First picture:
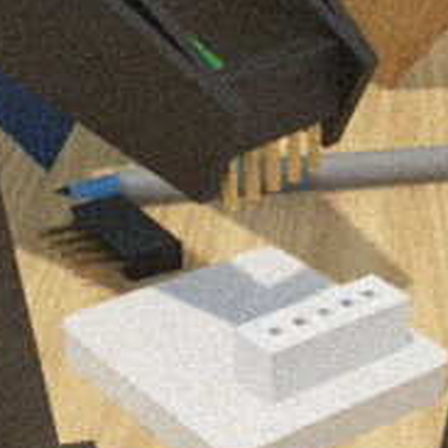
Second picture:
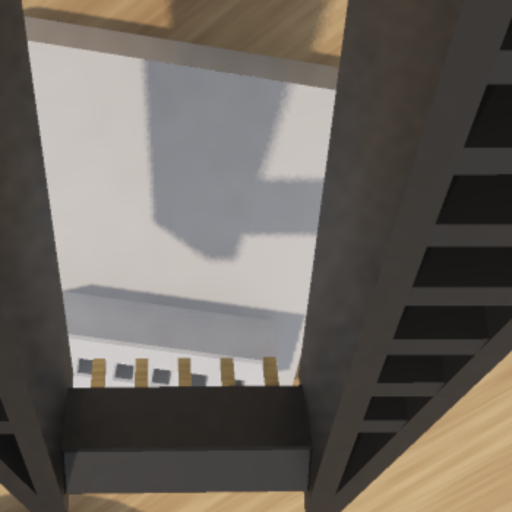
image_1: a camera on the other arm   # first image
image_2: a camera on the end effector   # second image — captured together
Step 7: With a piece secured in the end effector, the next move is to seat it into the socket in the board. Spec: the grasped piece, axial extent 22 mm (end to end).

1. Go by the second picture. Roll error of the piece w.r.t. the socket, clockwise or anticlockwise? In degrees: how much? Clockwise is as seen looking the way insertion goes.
10° anticlockwise
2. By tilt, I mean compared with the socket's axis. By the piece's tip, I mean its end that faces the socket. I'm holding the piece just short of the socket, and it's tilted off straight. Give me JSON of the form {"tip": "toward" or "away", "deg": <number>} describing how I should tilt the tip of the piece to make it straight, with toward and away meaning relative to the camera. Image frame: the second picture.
{"tip": "toward", "deg": 4}
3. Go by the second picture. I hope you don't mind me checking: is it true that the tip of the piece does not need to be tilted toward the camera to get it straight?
No
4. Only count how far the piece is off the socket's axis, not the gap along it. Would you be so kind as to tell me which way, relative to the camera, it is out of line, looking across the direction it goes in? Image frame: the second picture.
Toward the camera
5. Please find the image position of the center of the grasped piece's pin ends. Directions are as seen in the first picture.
(274, 189)
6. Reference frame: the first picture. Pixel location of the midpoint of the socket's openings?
(324, 310)
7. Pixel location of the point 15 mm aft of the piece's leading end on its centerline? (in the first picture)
(271, 98)
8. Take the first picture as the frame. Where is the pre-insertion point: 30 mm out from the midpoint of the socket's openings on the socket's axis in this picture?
(331, 136)
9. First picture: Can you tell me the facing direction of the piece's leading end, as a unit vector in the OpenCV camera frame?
[0.04, 0.82, 0.57]
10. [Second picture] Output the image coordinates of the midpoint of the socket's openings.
(161, 377)
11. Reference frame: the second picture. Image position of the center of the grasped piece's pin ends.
(184, 363)
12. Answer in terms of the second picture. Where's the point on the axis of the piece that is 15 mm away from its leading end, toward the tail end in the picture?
(186, 436)
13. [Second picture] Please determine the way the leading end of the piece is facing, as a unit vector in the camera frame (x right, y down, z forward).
[-0.02, -0.57, 0.82]
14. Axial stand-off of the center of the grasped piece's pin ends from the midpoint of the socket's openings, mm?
15.9 mm
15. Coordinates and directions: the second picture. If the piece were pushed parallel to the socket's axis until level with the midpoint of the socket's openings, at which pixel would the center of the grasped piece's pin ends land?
(184, 289)
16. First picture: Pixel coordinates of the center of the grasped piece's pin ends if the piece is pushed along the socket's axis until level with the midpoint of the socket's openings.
(272, 275)
